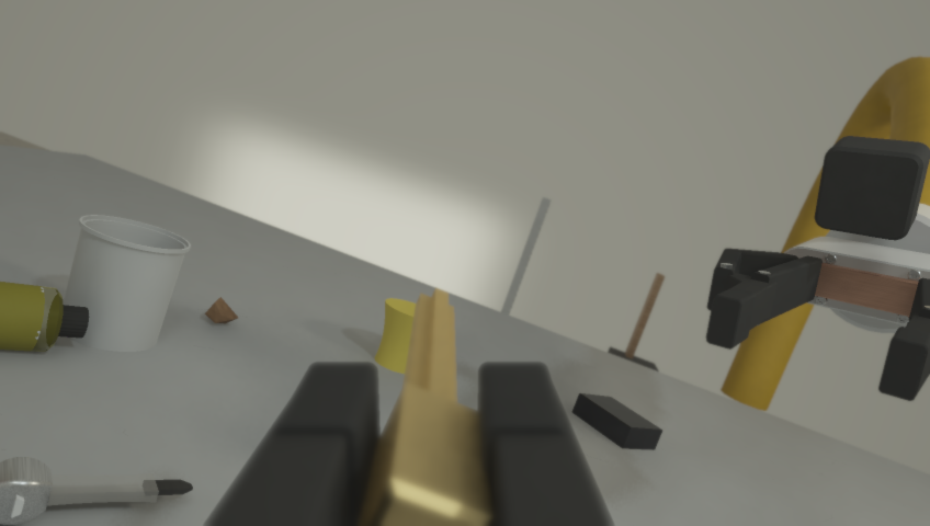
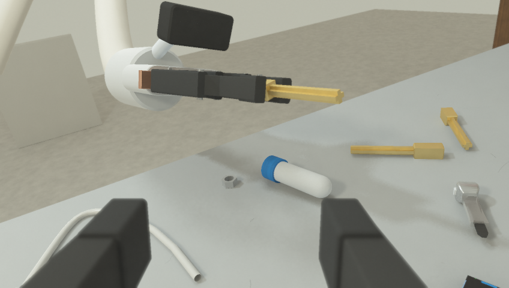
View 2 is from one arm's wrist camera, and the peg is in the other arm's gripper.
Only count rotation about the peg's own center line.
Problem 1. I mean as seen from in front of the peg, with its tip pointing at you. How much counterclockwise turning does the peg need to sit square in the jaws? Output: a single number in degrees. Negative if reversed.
-24
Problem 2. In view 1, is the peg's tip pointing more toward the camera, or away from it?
away
